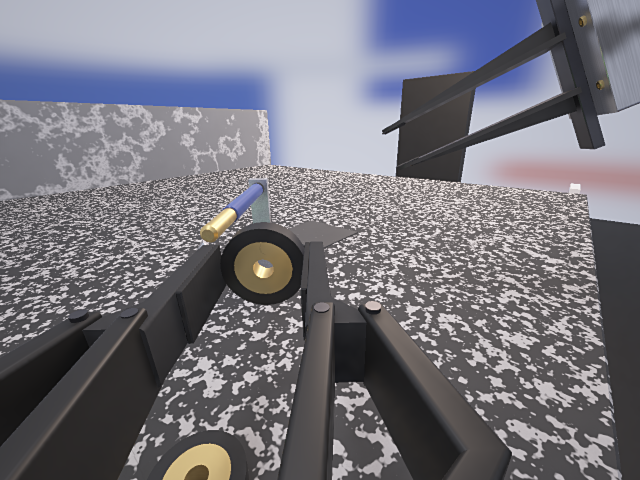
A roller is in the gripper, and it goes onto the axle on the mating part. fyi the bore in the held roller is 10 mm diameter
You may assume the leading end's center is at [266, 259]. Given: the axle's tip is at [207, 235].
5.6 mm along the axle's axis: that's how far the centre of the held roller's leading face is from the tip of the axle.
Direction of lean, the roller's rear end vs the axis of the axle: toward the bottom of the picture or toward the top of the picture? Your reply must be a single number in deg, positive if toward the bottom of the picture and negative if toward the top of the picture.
1

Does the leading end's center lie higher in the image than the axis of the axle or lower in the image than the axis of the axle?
lower

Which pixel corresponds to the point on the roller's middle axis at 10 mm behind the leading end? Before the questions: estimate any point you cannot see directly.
[263, 268]

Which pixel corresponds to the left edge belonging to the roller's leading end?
[226, 259]

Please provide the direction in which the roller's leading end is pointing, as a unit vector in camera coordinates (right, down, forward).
[-0.01, -0.37, 0.93]

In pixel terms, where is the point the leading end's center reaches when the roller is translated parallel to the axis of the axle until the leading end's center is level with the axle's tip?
[268, 255]

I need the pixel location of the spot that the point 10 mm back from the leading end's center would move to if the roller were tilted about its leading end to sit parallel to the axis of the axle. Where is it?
[263, 268]
